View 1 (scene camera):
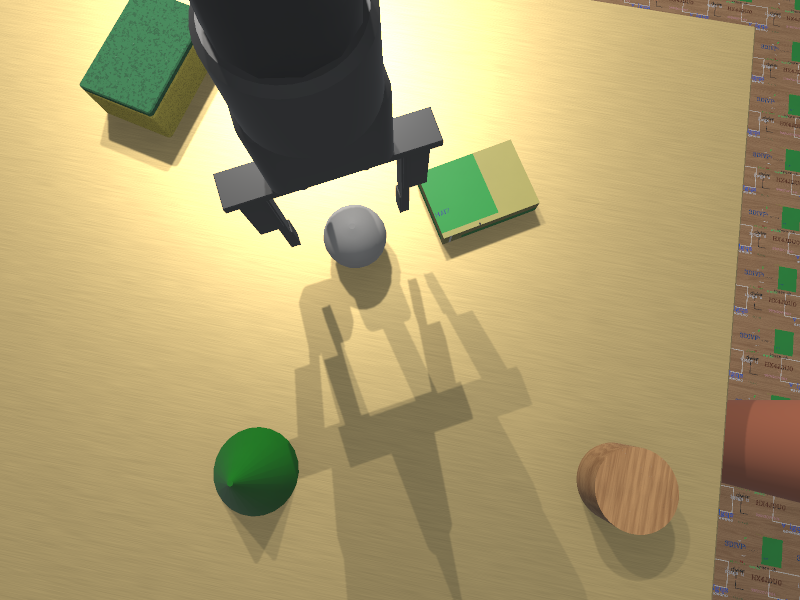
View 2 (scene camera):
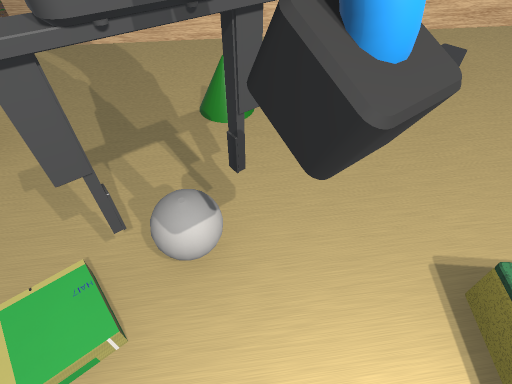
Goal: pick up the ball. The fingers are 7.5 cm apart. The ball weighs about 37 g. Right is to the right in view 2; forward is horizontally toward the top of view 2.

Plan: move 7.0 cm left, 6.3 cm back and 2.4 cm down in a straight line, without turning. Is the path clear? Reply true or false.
false
